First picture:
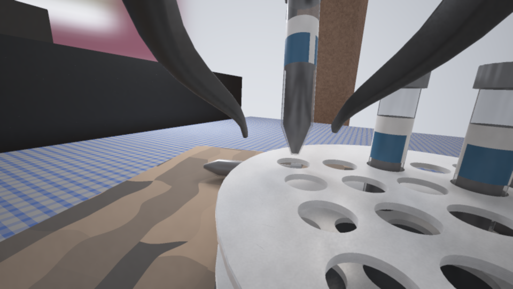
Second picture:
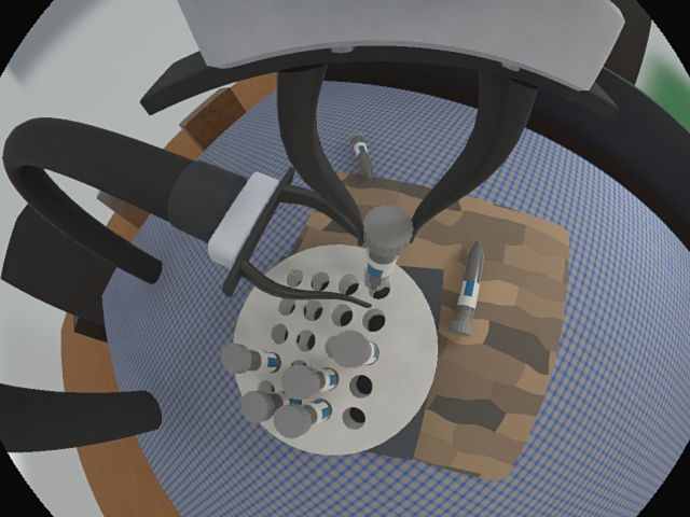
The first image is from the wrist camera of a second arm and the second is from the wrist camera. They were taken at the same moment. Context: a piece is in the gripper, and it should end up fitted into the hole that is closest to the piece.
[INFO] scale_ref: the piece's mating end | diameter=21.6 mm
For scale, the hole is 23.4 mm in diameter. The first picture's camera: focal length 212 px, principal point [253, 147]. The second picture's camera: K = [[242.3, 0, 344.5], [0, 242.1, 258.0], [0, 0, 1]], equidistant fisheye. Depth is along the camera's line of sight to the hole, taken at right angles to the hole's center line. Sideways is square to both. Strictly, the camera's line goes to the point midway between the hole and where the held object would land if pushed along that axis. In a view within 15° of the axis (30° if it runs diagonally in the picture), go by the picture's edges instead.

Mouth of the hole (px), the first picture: [293, 162]
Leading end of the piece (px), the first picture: [294, 154]
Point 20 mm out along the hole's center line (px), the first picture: [296, 134]
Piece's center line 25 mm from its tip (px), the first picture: [297, 117]
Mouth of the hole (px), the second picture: [378, 288]
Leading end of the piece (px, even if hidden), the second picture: [374, 285]
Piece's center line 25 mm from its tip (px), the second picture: [376, 277]
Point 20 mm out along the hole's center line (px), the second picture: [375, 281]
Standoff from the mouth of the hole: 7.0 mm
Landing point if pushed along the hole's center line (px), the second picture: [375, 287]
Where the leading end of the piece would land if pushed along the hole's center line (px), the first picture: [293, 164]

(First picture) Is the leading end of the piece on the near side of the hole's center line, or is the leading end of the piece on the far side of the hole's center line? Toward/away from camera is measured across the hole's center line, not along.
Near side

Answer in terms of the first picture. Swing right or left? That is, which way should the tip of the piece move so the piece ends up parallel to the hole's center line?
Left

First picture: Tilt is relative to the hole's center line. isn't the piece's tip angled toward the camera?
yes

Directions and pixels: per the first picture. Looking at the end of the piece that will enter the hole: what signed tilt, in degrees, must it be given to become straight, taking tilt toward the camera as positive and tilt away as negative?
-14°

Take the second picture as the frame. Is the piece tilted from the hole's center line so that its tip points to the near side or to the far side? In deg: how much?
9° to the far side

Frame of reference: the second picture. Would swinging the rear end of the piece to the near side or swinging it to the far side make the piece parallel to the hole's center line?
Far side
